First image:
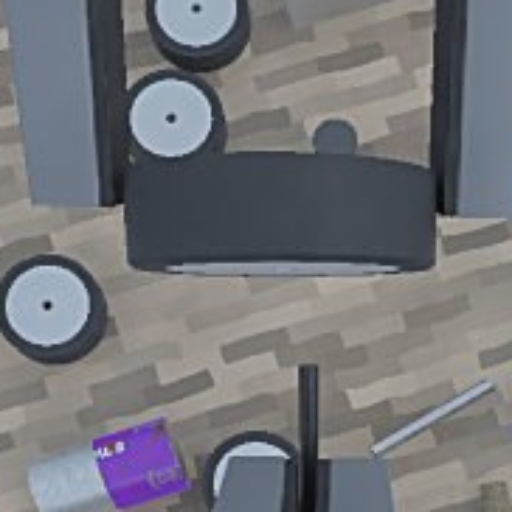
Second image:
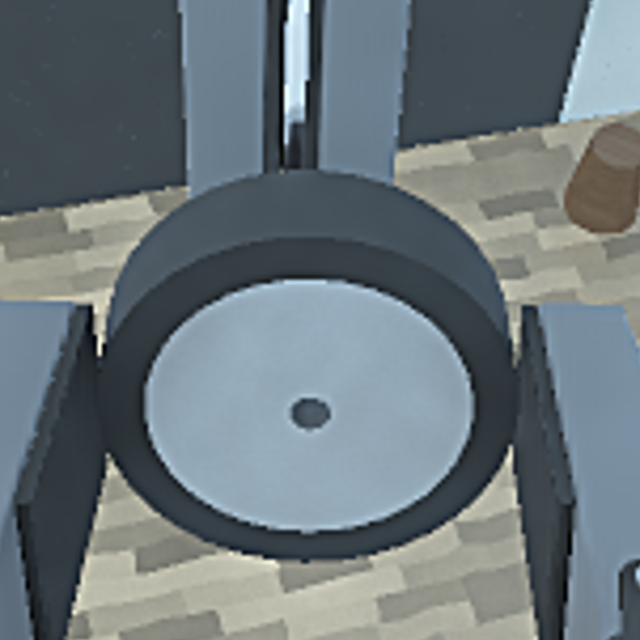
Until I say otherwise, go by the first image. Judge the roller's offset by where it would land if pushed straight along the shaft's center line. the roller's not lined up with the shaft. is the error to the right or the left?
to the left
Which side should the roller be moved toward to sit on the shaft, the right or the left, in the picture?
right
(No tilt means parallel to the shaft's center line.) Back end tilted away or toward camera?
away
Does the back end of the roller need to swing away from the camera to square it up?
No
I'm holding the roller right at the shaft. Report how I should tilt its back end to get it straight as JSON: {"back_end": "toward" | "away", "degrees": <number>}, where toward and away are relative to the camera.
{"back_end": "toward", "degrees": 9}
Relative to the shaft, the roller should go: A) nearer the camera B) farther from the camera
B
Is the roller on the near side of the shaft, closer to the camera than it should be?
Yes
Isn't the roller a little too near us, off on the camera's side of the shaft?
Yes
